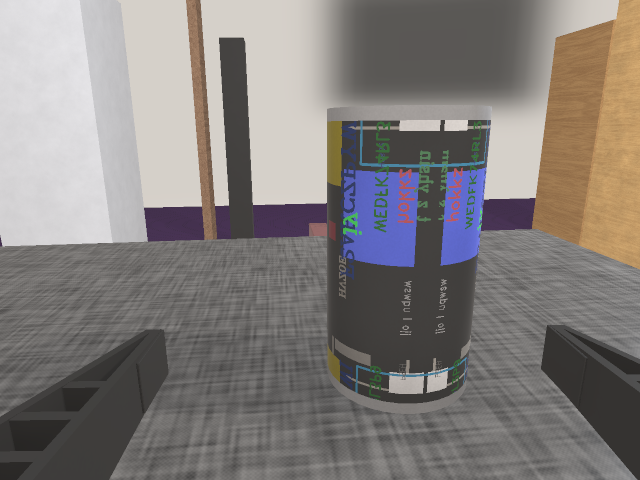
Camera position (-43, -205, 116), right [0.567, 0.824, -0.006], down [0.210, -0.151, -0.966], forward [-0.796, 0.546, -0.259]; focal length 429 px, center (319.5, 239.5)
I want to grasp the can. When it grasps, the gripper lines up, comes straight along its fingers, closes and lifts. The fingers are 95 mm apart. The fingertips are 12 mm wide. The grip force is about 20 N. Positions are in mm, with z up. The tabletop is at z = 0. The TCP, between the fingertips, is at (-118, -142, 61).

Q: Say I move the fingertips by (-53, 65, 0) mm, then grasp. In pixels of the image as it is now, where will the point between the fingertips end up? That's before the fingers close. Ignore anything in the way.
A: (395, 254)

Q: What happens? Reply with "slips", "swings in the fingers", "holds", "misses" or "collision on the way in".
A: holds

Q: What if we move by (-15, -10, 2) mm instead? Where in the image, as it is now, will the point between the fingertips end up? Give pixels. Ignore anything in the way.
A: (289, 331)

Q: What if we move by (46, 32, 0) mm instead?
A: (617, 397)
